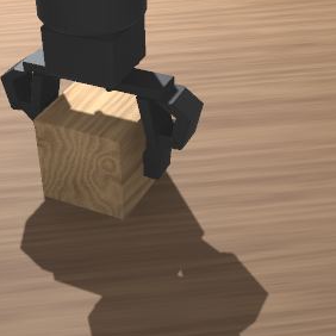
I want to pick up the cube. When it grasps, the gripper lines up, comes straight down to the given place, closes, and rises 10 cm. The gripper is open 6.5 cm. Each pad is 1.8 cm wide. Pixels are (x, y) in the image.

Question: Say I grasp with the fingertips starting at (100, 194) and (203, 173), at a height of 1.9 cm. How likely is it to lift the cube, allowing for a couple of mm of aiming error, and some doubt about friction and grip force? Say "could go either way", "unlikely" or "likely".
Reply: unlikely
